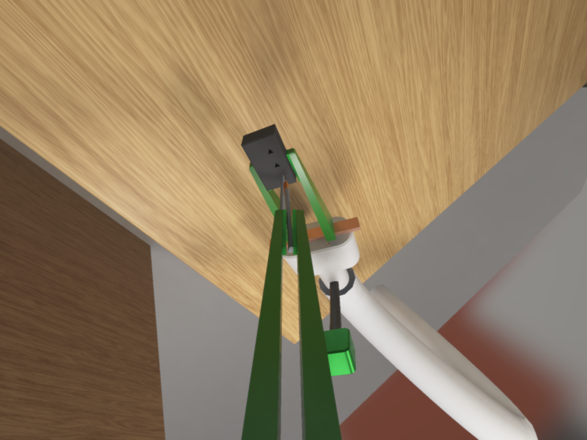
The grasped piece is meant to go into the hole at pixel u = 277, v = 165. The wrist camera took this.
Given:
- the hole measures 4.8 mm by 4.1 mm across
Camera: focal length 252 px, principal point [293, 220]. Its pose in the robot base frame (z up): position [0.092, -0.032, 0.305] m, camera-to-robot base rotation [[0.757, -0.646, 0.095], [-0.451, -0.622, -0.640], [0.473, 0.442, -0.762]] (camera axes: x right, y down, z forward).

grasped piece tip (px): [285, 182]
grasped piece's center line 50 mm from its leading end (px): [290, 239]
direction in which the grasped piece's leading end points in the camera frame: [-0.07, -0.81, 0.58]
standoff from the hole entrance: 26 mm
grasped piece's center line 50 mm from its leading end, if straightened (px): [285, 231]
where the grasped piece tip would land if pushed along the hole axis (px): [286, 163]
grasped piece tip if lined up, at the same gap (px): [276, 184]
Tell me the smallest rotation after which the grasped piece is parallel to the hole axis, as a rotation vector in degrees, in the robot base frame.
[-8, 1, -5]
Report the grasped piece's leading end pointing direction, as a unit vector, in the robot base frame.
[0.52, 0.16, -0.84]
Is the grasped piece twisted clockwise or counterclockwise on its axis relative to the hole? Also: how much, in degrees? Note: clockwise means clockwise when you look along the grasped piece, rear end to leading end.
Can't tell exactly from this view: probably between 36° clockwise and 22° counterclockwise. I'd look again from closer, or from another side.
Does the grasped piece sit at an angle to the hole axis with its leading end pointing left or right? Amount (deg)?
left, 4°
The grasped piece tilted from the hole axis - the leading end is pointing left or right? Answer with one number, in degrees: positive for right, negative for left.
-4
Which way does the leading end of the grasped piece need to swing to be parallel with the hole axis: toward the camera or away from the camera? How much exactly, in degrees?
away, 9°
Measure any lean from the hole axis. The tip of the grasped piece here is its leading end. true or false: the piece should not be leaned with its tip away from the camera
false
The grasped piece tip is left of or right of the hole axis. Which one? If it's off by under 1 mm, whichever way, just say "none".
right
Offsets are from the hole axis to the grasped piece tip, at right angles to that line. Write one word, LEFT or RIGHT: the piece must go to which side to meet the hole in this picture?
LEFT
